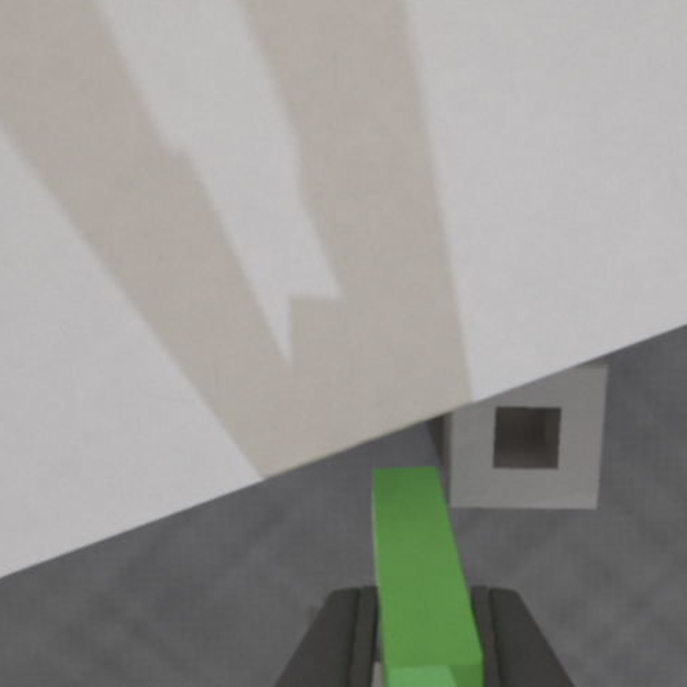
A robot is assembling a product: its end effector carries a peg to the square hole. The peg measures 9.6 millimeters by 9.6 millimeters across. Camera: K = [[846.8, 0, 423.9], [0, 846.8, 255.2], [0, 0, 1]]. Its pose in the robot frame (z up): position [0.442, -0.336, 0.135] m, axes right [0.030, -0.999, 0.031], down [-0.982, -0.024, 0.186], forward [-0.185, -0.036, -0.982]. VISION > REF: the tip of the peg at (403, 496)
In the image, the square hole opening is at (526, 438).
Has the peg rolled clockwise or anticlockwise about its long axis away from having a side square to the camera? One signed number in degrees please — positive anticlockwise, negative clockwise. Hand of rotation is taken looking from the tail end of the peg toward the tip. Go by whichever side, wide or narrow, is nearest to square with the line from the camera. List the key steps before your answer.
Across its tip, its midline runs from (372, 497) to (435, 495)
Square to the camera, that would run from (372, 501) to (434, 491)
So it's rolled about 7° clockwise
So: -7
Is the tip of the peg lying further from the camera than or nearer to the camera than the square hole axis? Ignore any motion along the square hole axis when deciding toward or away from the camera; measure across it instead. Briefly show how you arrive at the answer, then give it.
Tip at (403, 496), square hole at (526, 438)
Gap along the axis ≈ 0.5 mm
Pushed straight in, it lands at (403, 494)
Its miss has a component of 33.8 px further from the camera
Scale that way ≈ 6.12 px/mm
Offset = 33.8 / 6.12 = 5.5 mm
So: Further
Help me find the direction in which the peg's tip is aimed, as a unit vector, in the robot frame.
[-0.02, 0.06, -1.00]
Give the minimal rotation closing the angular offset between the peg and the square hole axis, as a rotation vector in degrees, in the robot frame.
[-3, -1, 0]
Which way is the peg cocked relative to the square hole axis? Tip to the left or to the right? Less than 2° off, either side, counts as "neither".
Left
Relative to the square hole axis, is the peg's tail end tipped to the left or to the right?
Right
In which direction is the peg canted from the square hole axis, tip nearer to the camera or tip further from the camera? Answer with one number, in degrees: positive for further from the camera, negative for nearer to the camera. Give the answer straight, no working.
0
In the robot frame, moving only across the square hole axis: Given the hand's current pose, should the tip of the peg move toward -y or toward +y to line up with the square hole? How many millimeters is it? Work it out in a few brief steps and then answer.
Move to the right ≈ 20.1 mm, along [0.21, -0.98, 0.00]
Move further from the camera ≈ -5.5 mm, along [-0.98, -0.21, 0.00]
y: 20.1 × -0.98 + -5.5 × -0.21 = -18.5 mm
So: -y, 18.5 mm
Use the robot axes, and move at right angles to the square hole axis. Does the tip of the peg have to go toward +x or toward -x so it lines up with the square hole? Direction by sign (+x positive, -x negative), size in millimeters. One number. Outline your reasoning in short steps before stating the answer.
Move to the right ≈ 20.1 mm, along [0.21, -0.98, 0.00]
Move further from the camera ≈ -5.5 mm, along [-0.98, -0.21, 0.00]
x: 20.1 × 0.21 + -5.5 × -0.98 = 9.6 mm
So: 9.6
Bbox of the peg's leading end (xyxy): [371, 465, 435, 527]
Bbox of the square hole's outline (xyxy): [492, 406, 561, 469]
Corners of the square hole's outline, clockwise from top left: (495, 406), (561, 407), (557, 469), (492, 468)
